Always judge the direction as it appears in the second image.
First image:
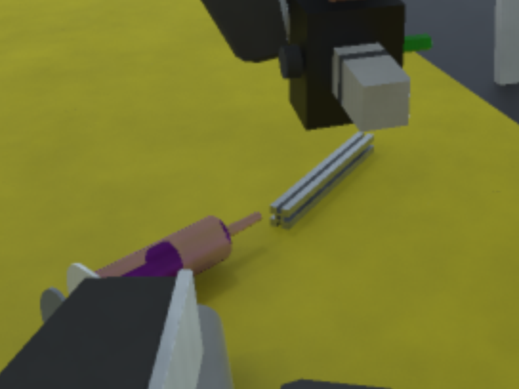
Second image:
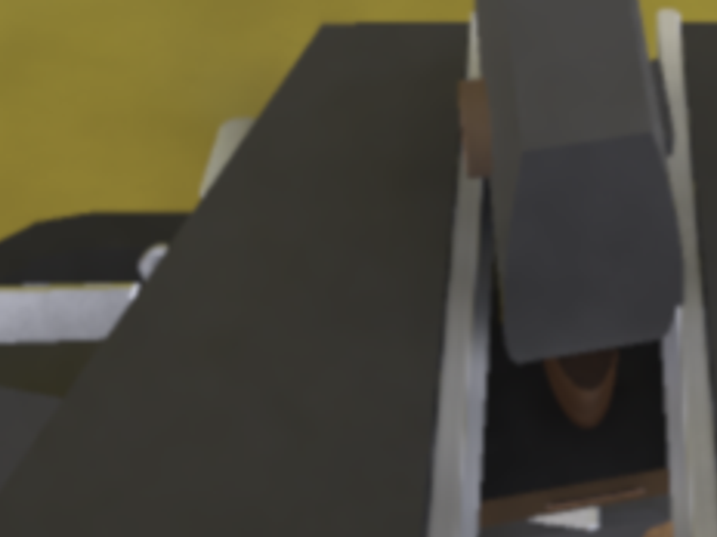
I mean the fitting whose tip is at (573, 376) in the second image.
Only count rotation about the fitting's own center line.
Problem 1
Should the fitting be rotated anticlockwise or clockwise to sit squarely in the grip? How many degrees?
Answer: 8° clockwise
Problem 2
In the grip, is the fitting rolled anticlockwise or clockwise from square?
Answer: Anticlockwise
